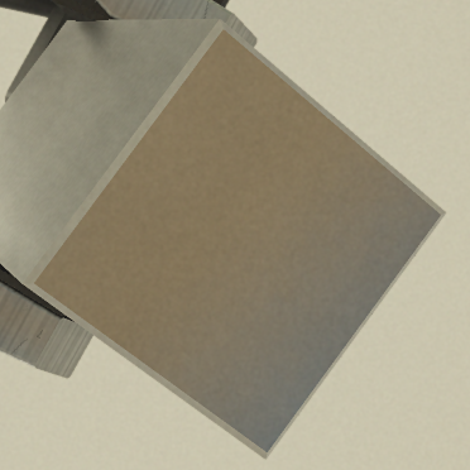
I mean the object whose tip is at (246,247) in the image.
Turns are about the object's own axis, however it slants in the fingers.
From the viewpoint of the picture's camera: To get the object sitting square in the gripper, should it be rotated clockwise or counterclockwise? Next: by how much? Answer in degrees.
8 deg counterclockwise
